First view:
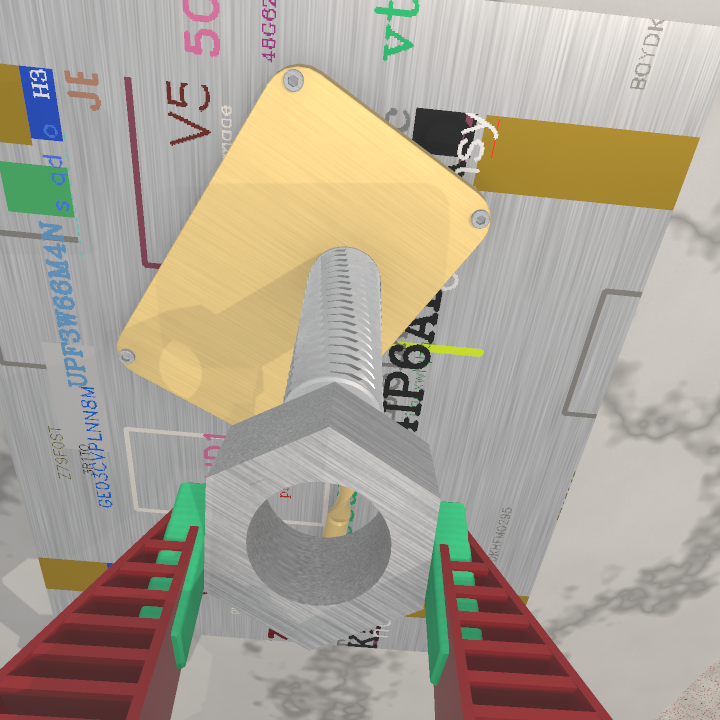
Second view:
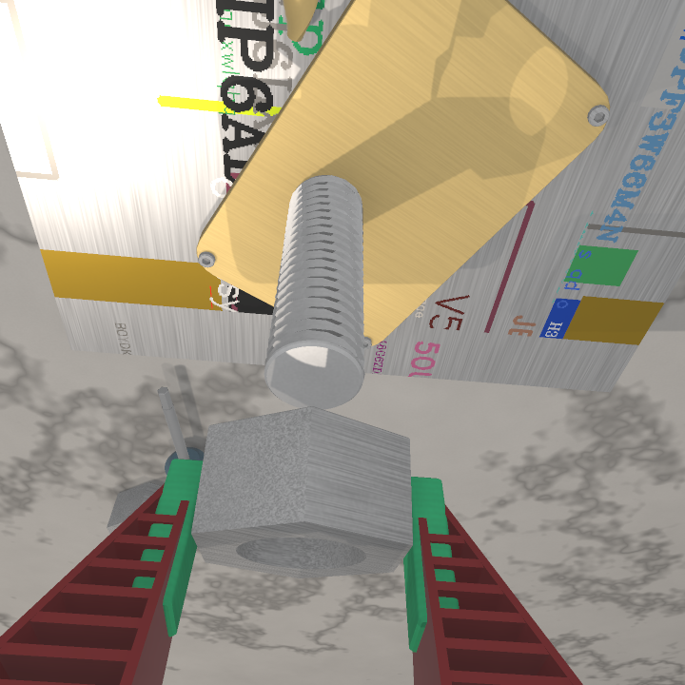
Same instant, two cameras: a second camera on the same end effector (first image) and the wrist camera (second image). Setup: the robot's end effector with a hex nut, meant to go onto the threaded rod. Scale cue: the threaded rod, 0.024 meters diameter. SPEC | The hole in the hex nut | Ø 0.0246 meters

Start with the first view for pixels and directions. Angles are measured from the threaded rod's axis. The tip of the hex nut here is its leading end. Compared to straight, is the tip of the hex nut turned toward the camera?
No
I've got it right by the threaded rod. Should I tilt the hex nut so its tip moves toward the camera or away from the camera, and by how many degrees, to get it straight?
Tip toward the camera, 14°
